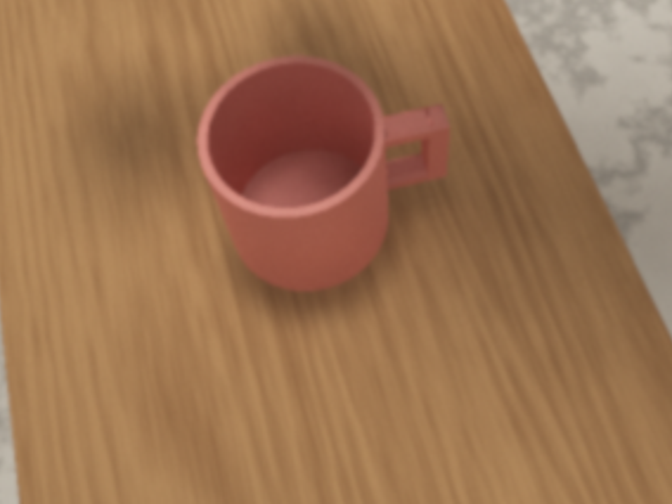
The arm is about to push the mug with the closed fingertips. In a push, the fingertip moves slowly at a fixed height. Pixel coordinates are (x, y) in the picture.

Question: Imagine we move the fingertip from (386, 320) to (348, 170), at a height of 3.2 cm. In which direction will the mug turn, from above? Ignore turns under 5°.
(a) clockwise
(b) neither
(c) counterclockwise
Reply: c
